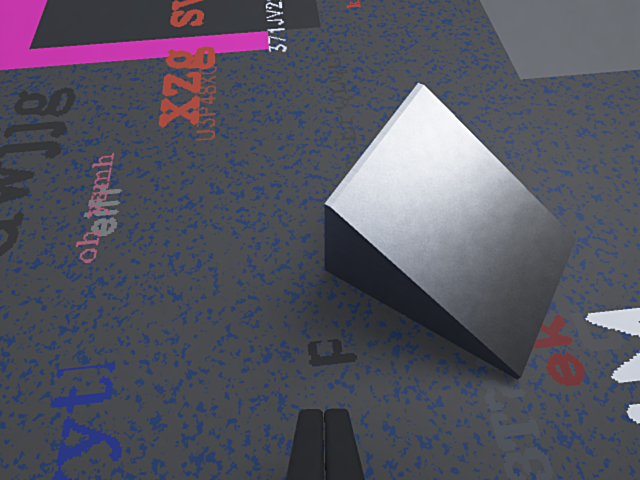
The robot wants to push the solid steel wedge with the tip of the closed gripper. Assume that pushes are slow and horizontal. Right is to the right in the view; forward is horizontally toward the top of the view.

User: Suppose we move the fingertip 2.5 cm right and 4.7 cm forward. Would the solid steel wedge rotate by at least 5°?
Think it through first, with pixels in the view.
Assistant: The push goes from (324, 447) to (411, 268).
In the view, it goes mostly up.
The center of mass is at (432, 222). Projected to the push's height, it's at (438, 208).
The push's line passes through the center of mass.
Pushing up, through the center of mass, slides it with almost no turn.
Answer: No
